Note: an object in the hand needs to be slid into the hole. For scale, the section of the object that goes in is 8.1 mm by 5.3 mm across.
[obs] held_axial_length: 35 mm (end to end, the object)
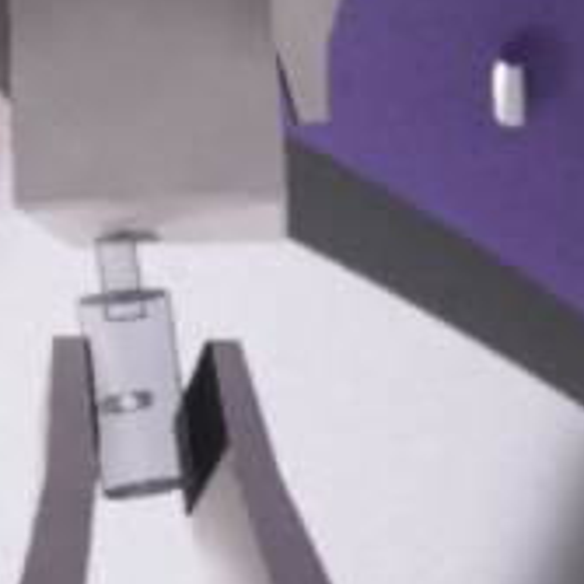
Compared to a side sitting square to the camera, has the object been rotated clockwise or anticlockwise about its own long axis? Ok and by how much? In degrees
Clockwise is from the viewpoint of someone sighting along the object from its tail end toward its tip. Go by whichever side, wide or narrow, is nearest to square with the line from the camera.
Unclear from this view: probably between 9° clockwise and 19° anticlockwise. A closer look or another angle would help.
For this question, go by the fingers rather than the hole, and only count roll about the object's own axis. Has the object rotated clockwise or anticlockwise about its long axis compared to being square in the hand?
Anticlockwise
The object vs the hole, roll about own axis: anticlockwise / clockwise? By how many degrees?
Unclear from this view: somewhere between 23° clockwise and 6° anticlockwise. I'd look again from closer, or from another side.
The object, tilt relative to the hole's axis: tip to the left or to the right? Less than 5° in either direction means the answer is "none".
Left
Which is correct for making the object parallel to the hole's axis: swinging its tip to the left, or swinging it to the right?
Right
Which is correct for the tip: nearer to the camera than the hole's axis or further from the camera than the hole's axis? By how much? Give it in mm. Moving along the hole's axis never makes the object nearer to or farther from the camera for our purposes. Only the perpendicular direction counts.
Unclear from this view: somewhere between 11 mm nearer and 0 mm. A closer look or another angle would help.
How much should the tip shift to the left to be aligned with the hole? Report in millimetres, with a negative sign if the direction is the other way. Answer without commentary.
-3
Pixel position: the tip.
(113, 238)
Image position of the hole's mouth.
(136, 236)
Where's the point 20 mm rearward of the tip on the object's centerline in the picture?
(134, 378)
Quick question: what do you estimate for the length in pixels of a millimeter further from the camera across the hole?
1.3
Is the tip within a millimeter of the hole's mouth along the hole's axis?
Yes
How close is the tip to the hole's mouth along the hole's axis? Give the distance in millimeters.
1 mm
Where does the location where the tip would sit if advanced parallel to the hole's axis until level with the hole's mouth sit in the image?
(113, 234)
